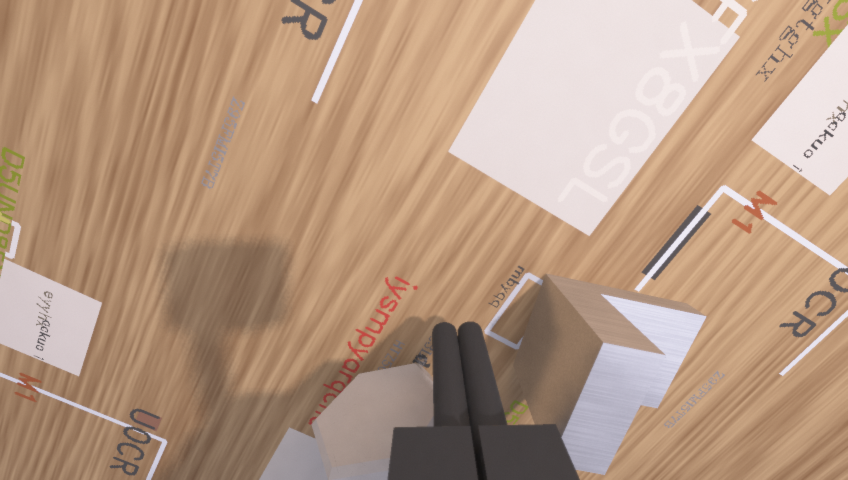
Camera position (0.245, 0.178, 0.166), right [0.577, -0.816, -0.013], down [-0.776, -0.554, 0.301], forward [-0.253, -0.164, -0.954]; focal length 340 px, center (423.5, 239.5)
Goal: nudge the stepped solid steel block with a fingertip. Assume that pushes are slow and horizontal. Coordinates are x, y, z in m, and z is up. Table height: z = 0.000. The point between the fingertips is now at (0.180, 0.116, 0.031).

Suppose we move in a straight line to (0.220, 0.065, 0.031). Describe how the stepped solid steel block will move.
It slides, and turns clockwise by about 30° (seen from above).

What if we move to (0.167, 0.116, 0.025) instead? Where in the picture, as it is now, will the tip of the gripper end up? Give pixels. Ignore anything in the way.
(440, 349)
